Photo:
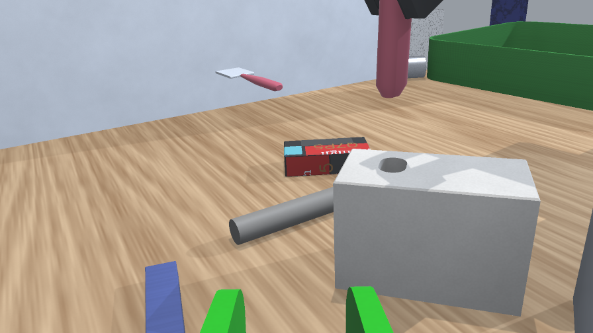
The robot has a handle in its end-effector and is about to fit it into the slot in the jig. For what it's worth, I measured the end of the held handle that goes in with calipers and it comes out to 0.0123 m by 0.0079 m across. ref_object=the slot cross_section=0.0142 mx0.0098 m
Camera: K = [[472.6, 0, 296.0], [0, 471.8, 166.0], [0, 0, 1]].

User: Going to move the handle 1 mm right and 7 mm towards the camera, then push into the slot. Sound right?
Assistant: No. Turn the handle 35 deg counterclockwise, as seen from its rear end. Then make that move, and slide it straight in.
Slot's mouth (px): [392, 164]
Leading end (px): [390, 95]
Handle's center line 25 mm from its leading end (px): [394, 22]
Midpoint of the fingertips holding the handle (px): [390, 7]
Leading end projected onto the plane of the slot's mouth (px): [388, 157]
